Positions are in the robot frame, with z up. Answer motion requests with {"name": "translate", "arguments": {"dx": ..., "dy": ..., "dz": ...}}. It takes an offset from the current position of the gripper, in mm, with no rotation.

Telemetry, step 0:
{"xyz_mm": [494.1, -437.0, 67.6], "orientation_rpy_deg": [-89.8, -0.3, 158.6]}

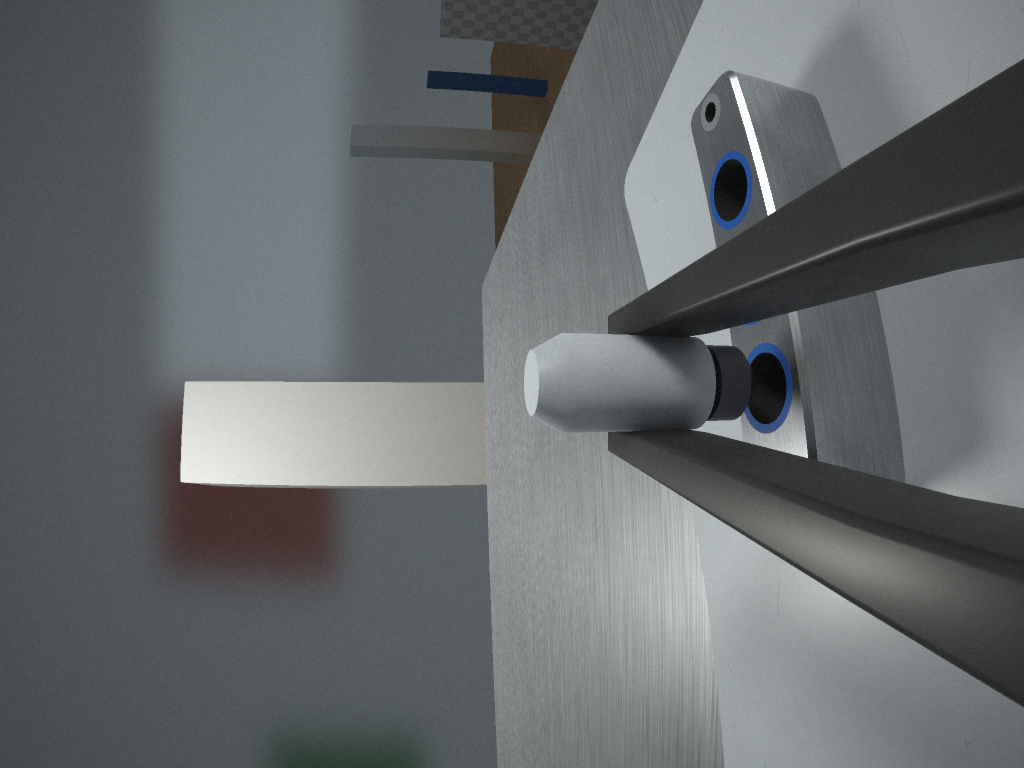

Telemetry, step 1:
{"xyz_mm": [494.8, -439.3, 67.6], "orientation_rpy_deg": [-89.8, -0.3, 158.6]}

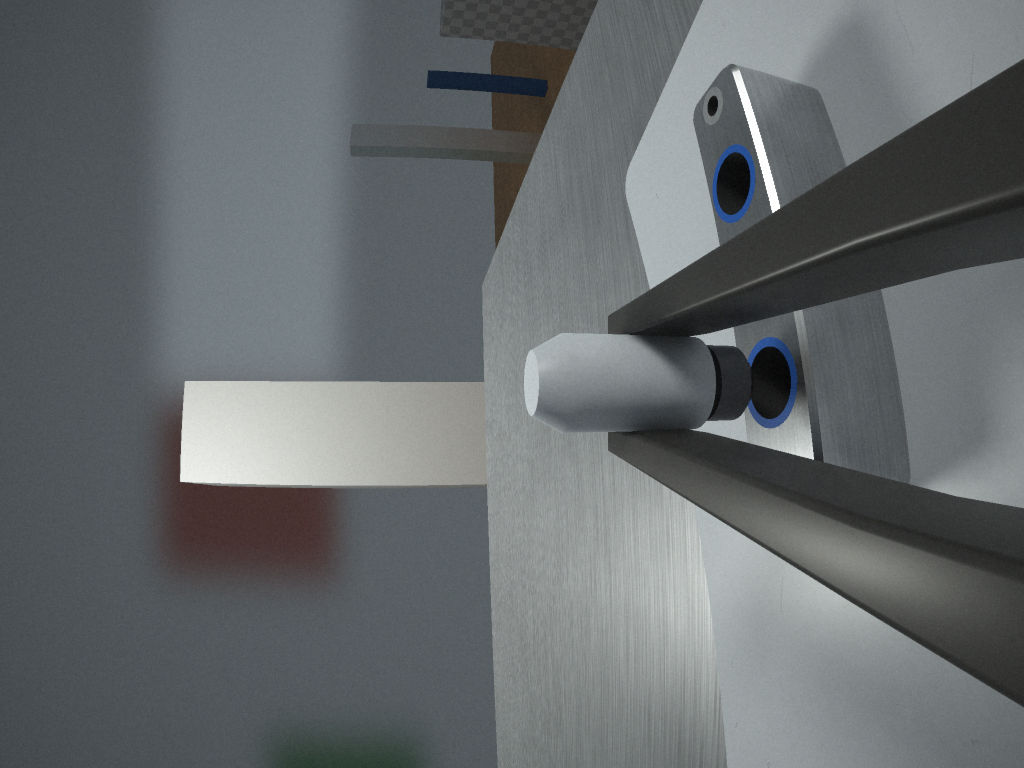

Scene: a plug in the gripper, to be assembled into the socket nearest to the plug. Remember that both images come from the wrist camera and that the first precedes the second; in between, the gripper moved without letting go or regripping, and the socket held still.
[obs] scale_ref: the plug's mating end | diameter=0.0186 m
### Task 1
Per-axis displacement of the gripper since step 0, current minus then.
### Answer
[0.7, -2.3, 0.0]
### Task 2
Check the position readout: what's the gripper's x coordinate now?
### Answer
494.8
